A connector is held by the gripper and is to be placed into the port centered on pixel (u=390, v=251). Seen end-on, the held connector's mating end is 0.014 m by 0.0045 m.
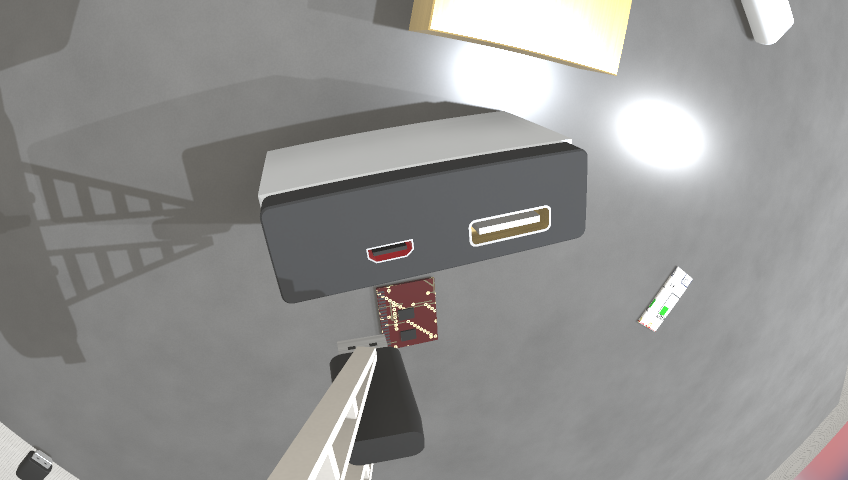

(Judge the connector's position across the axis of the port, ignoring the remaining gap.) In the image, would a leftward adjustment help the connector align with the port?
No
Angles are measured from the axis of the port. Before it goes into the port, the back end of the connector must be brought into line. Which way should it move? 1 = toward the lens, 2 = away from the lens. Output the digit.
1
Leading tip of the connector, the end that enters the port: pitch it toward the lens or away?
Away
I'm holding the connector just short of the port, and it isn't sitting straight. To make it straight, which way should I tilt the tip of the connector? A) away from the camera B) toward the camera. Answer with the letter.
A
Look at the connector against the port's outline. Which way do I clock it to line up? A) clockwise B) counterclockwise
B
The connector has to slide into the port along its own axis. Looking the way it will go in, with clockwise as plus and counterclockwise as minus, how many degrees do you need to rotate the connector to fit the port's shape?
-3.8°
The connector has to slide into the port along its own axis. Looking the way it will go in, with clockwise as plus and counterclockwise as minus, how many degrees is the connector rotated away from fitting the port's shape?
+3.8°
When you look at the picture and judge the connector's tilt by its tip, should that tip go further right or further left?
The tip should go further left.
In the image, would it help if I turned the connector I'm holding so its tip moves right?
No
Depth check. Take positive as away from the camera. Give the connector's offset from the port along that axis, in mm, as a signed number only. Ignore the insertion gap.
+13
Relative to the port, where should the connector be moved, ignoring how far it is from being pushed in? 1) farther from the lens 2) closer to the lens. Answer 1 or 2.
2
